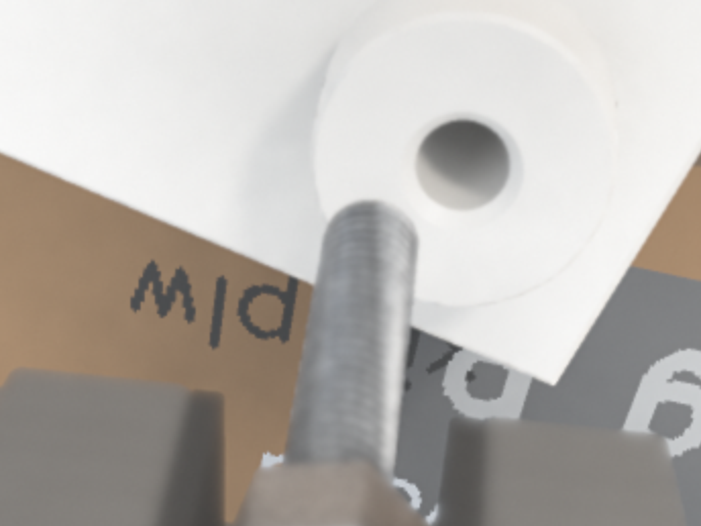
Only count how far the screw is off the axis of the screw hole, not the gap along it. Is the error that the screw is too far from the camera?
No
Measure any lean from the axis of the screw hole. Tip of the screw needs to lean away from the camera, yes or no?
Yes
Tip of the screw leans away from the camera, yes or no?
No
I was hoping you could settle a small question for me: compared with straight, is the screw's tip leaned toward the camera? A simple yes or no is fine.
Yes
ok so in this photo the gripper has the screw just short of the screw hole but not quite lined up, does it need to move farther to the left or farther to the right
farther to the right
